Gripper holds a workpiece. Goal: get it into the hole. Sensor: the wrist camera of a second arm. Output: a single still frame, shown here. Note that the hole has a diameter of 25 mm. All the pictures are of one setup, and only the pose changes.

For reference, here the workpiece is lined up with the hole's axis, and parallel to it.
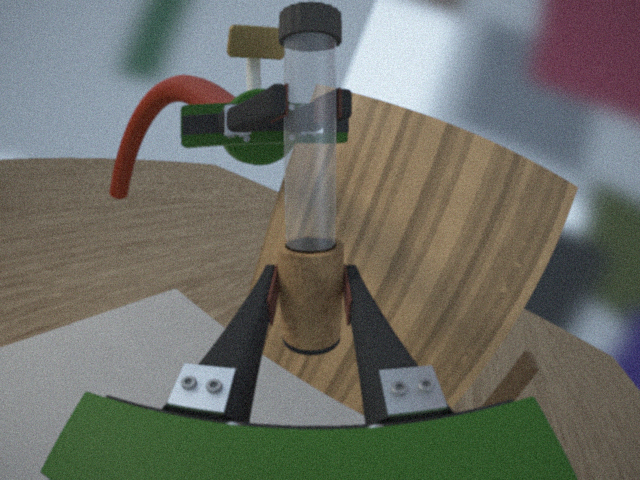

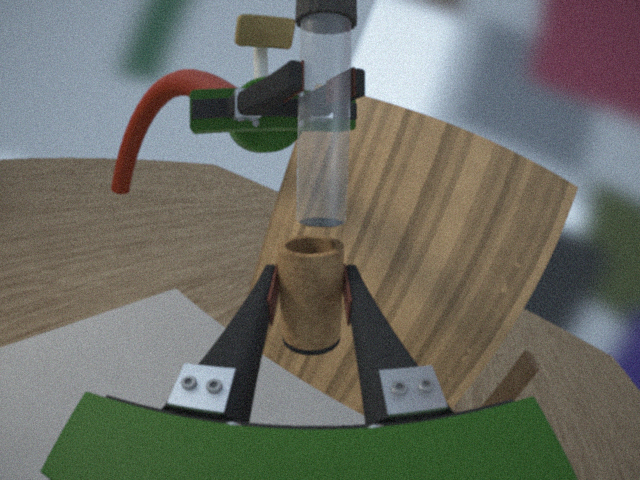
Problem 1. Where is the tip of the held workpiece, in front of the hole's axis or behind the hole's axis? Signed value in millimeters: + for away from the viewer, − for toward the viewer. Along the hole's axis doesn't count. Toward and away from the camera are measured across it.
1.1
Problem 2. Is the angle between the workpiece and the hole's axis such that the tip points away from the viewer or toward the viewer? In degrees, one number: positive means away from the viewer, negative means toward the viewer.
-0.2
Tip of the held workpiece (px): (321,222)
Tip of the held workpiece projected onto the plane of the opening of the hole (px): (321,244)
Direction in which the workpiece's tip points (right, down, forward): [-0.02, 0.96, 0.30]

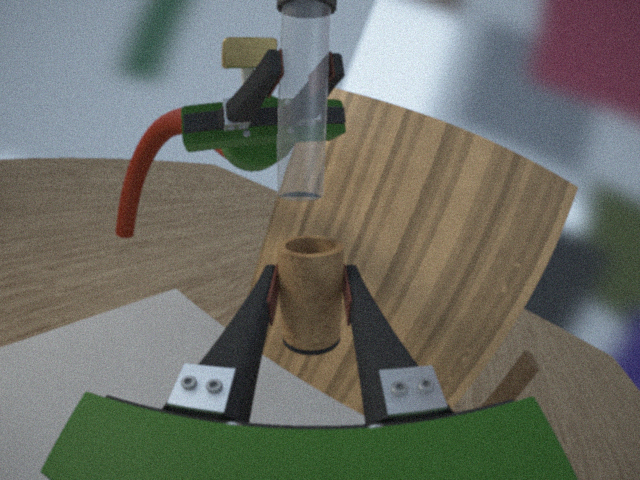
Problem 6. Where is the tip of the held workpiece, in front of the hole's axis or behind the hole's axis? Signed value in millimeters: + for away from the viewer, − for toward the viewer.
14.1
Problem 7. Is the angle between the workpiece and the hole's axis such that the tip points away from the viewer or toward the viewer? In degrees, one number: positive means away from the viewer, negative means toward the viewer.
5.7
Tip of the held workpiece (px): (300,196)
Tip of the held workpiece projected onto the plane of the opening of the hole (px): (300,236)
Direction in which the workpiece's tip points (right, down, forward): [-0.04, 0.92, 0.39]

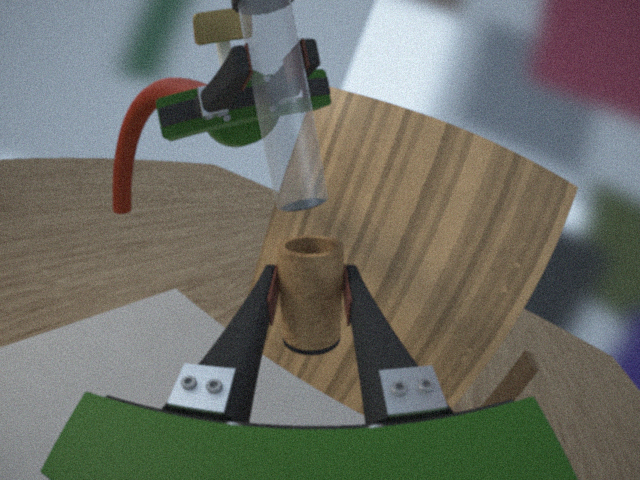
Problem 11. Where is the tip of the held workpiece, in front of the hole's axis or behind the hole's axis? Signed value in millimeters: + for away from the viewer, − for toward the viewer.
-4.0
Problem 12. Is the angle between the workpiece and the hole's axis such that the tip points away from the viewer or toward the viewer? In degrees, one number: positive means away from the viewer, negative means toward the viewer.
2.9
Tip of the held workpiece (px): (303,204)
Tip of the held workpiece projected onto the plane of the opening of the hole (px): (303,247)
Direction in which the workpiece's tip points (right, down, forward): [0.18, 0.92, 0.35]

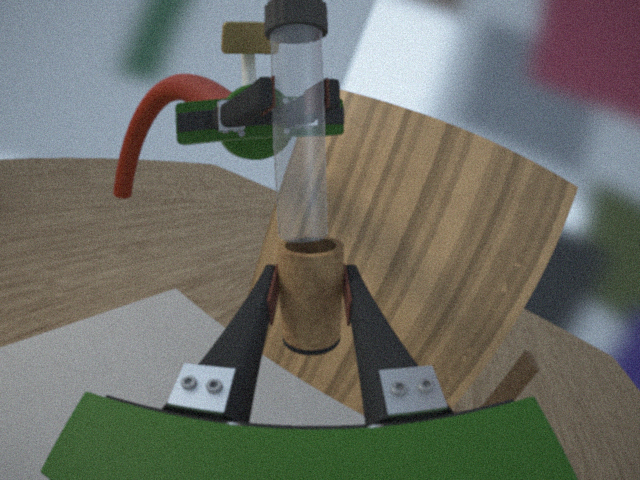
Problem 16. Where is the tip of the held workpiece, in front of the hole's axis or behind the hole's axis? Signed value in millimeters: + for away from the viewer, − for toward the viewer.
0.8
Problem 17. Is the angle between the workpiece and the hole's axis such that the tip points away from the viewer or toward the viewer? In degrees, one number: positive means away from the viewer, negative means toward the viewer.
0.9
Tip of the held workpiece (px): (303,236)
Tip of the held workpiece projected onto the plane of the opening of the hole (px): (303,244)
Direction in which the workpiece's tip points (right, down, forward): [0.03, 0.95, 0.31]

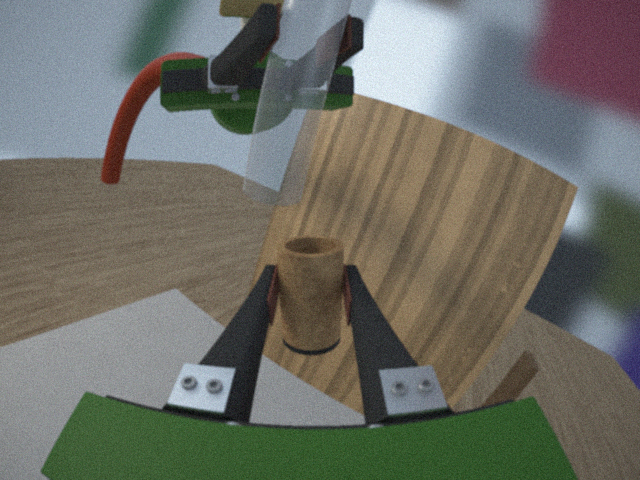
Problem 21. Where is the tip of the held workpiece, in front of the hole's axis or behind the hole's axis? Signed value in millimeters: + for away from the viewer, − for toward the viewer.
-17.9
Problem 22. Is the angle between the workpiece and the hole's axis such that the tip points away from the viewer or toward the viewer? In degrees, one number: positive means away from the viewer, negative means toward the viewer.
11.2
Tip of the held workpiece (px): (271,195)
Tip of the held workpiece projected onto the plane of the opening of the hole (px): (274,259)
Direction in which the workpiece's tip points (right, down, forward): [-0.24, 0.86, 0.45]

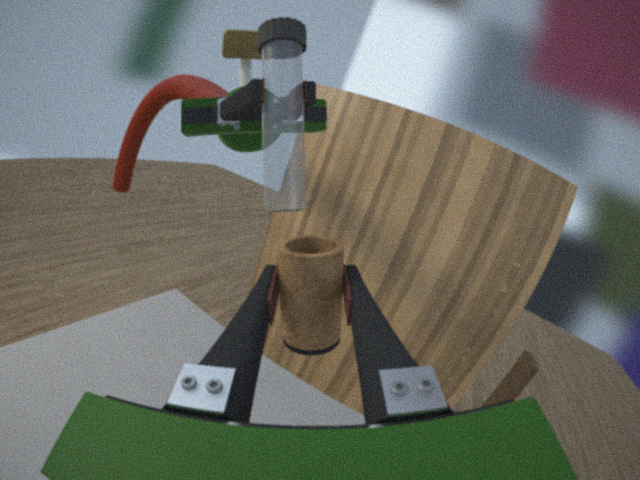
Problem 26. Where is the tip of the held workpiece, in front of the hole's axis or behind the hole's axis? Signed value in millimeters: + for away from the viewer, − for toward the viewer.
25.4
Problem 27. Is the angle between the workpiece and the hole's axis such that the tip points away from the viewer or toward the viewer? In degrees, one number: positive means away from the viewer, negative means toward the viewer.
-8.2
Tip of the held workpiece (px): (285,210)
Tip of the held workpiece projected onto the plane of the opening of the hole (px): (286,231)
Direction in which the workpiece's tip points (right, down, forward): [0.03, 0.99, 0.16]

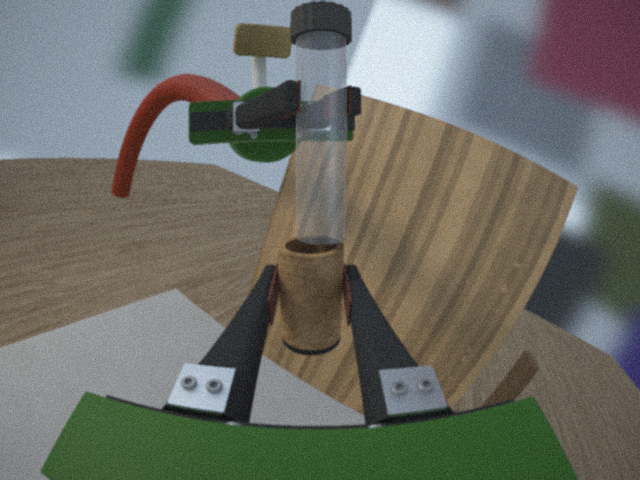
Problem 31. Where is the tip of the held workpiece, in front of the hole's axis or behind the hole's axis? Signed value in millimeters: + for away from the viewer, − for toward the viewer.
2.8
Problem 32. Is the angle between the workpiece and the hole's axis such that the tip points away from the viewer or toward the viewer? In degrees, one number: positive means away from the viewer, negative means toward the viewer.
-0.1
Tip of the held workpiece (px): (320,239)
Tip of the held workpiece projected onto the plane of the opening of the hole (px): (320,243)
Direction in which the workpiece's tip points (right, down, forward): [0.00, 0.96, 0.30]
